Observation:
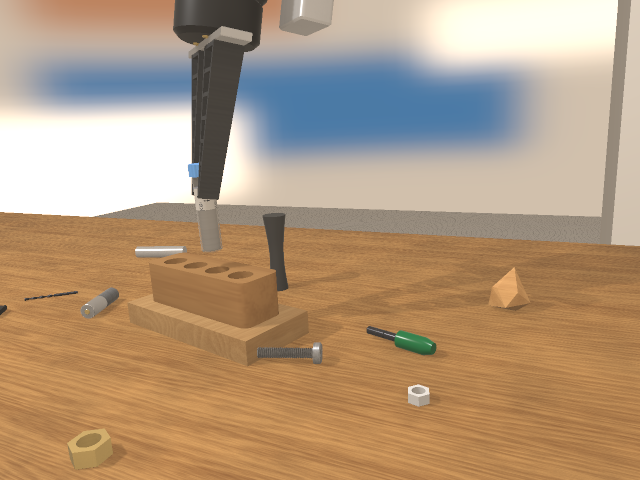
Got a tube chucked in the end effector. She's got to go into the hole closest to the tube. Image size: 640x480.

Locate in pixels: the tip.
(212, 250)
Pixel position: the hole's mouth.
(217, 269)
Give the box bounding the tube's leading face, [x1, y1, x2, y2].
[202, 247, 221, 252]
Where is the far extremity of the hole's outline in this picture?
(216, 266)
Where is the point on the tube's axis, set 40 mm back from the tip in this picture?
(206, 203)
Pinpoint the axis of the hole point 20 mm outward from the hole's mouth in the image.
(214, 246)
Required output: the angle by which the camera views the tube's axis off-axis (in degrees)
75.5 degrees
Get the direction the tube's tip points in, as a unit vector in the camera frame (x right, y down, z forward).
[0.07, 0.97, 0.25]
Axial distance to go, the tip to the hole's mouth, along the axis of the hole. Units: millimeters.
15.0 mm
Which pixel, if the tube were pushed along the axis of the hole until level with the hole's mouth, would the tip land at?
(213, 267)
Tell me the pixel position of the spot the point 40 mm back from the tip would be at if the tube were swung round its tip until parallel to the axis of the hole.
(207, 202)
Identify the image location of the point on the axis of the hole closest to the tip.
(215, 252)
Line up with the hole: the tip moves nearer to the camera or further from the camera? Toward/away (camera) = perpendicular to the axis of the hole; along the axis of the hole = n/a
nearer
